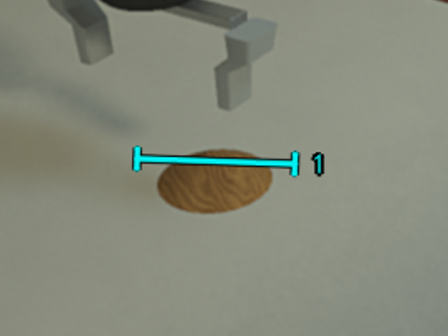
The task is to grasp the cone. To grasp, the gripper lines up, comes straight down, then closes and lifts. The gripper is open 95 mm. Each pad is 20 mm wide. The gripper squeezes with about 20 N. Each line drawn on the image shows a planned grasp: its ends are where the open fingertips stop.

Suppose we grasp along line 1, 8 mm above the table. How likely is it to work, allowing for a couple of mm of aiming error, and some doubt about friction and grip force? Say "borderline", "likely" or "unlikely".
unlikely
